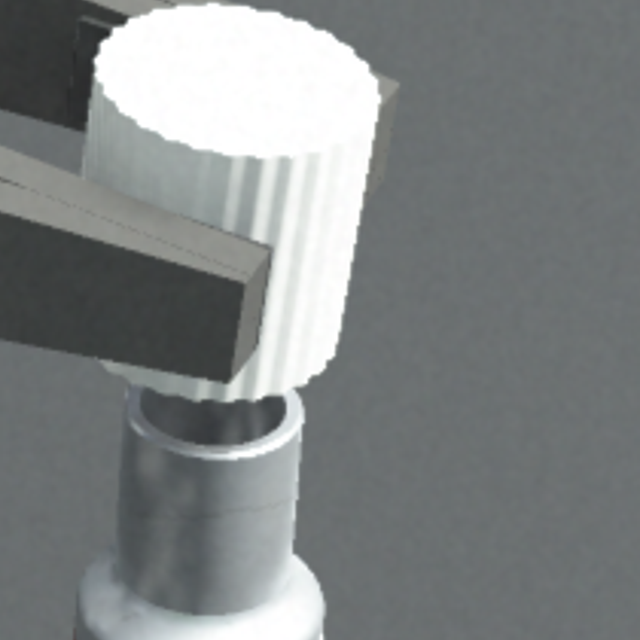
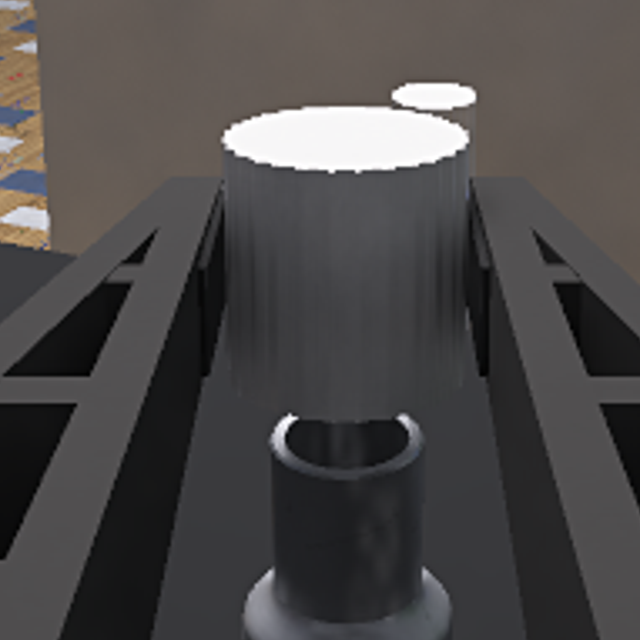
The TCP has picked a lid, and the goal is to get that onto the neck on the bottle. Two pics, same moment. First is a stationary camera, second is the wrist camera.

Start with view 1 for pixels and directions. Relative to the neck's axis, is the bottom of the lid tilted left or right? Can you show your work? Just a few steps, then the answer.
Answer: Bottom at (200, 320)
10 mm back along its center line: (219, 201)
If it were straight, that would be at (208, 198)
The difference has a component of 10.7 px right
At about 14.54 px/mm, that's 10.7 / 14.54 = 0.7 mm
Its back end leans asin(0.7 / 10) = 4° that way, so its bottom points left
Answer: Left

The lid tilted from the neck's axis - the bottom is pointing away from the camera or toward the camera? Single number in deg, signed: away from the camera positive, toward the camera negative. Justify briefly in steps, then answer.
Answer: If it were straight, the lid would be seen about 57° from end-on
It's seen about 56° from end-on
Its back end leans 57 - 56 = 1° toward the camera, so its bottom points away from the camera
Answer: 1
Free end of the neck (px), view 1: (213, 404)
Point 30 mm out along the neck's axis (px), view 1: (237, 33)
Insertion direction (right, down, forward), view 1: [-0.07, 0.84, 0.54]
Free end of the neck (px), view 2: (346, 436)
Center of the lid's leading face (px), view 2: (346, 372)
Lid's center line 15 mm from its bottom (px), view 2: (346, 196)
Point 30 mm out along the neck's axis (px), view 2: (344, 96)
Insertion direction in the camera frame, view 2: [0.00, 0.95, 0.31]
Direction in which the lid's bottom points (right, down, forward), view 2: [0.00, 0.97, 0.23]
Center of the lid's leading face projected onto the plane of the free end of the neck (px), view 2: (346, 444)
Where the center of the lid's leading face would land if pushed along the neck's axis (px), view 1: (195, 399)
